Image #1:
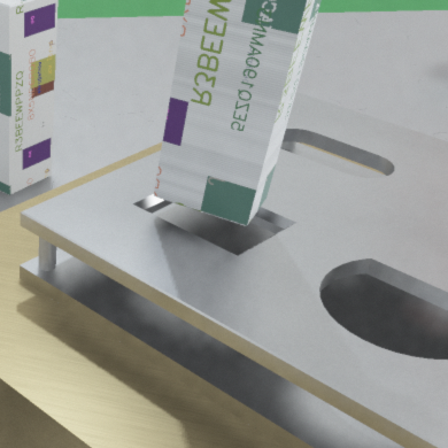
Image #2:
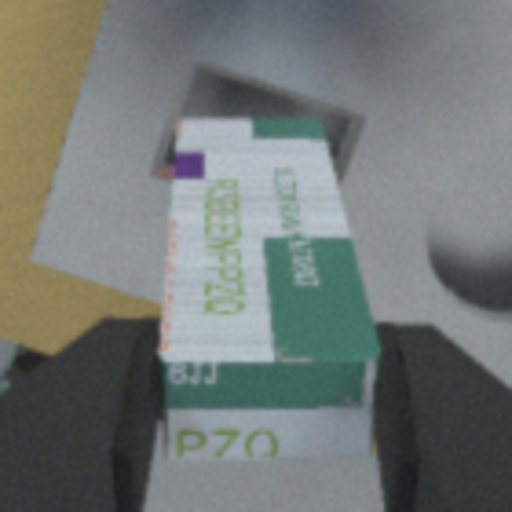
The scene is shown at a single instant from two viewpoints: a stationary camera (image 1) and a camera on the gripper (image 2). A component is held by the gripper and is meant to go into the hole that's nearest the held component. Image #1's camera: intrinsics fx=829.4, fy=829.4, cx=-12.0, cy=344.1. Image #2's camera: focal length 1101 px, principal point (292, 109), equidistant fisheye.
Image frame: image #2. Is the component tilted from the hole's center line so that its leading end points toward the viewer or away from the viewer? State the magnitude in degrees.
toward, 2°

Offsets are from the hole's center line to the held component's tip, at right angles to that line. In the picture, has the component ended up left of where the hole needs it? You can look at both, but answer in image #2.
Yes

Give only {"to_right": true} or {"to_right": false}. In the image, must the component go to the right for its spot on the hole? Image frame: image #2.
{"to_right": true}

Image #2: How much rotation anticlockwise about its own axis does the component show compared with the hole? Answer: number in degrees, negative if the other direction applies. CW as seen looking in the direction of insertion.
18

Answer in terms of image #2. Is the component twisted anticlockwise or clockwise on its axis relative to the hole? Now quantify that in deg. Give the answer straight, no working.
anticlockwise, 18°

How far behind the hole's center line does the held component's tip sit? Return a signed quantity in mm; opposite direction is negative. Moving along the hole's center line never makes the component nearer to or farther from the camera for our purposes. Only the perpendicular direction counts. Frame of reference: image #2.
0.7

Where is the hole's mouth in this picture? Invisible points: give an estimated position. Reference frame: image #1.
(212, 213)

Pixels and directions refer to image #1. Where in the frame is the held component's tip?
(209, 199)

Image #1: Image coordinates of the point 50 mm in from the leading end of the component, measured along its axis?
(251, 8)

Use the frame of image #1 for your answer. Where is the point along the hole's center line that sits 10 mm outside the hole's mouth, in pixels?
(218, 179)

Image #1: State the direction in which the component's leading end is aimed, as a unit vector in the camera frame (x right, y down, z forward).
[-0.01, 0.74, 0.68]

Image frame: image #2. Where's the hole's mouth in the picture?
(256, 146)

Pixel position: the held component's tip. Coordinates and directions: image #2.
(248, 156)

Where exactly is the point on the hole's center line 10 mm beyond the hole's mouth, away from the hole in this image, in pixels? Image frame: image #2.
(255, 164)

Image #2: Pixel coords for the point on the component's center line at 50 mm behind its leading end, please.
(259, 287)

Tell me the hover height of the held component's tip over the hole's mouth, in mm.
4.1 mm

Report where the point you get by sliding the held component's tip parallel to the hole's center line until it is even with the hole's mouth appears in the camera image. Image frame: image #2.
(249, 149)

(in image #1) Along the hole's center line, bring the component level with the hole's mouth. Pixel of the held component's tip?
(207, 212)

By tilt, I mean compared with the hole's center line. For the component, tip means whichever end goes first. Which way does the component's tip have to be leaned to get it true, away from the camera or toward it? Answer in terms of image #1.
Toward

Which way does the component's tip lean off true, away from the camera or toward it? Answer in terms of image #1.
Away
